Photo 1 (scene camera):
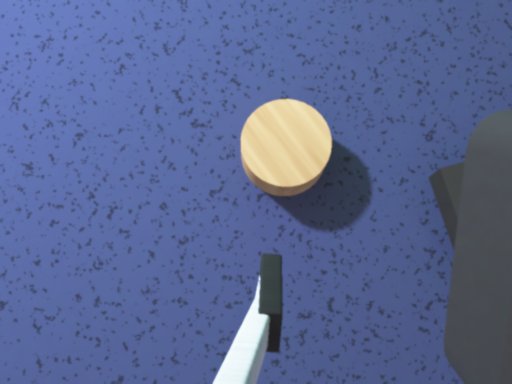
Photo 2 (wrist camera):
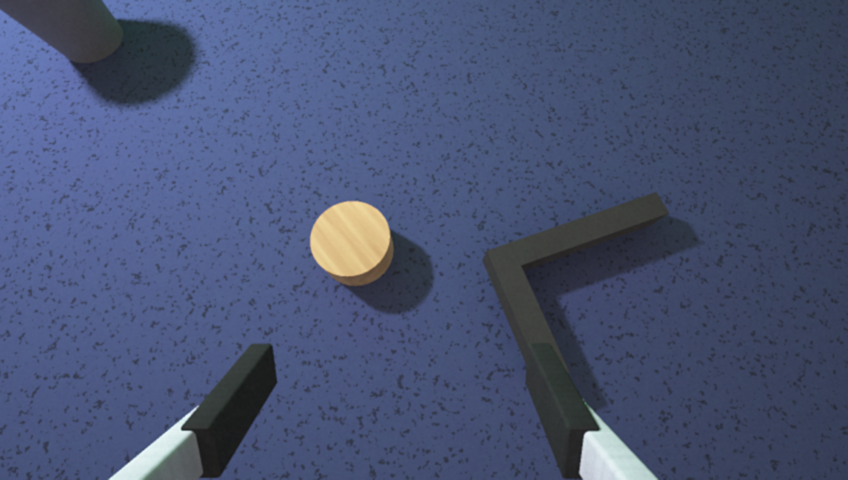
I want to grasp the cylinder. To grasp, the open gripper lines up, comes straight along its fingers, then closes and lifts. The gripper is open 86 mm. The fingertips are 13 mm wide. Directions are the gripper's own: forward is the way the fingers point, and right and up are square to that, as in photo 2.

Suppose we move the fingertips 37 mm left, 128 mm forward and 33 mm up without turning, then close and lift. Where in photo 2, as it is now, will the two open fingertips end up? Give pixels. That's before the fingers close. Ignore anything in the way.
(289, 204) and (423, 203)

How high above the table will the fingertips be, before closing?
33 mm

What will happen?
The fingers miss it, and close on air.

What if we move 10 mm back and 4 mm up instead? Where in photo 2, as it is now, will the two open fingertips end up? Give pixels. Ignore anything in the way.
(261, 372) and (535, 372)

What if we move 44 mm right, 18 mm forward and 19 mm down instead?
(406, 380) and (622, 380)

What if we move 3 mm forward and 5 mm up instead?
(278, 345) and (525, 345)

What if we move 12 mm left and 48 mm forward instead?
(289, 303) and (474, 303)
